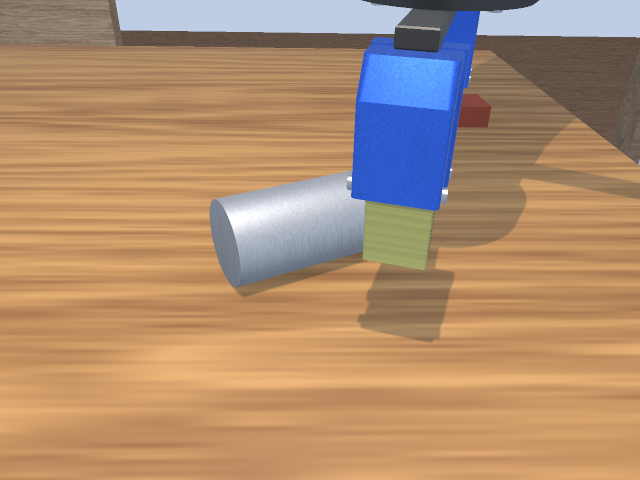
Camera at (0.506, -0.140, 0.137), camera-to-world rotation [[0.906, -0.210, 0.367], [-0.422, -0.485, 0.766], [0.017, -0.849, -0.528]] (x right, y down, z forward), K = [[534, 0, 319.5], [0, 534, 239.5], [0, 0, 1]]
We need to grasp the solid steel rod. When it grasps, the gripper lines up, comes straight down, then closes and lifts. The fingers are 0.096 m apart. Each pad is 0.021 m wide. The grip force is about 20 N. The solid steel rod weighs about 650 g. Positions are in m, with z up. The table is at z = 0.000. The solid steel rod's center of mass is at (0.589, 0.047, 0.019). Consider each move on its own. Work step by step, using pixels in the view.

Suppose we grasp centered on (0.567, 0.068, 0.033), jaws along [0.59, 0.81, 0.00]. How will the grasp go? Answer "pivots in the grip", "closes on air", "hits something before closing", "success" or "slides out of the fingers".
Open fingertips: (201, 238) and (272, 143)
Their height above the table: 0.033 m
Way in: clear.
The fingers overlap it by 0.004 m from their tips.
They meet a corner or a slope.
That's too steep for friction to hold.
Answer: slides out of the fingers

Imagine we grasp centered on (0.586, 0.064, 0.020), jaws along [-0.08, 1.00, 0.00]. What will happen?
Open fingertips: (245, 166) and (340, 255)
Their height above the table: 0.020 m
Way in: clear.
The fingers overlap it by 0.017 m from their tips.
Width at the pads: 0.036 m
Once gripped, the pads press on it about 10° from head-on.
Weight: about 650 g
Center of mass: (306, 223), 0.001 m horizontally from the middle of where it's gripped
The pads can hold that.
Answer: It's held firmly, and lifts cleanly.
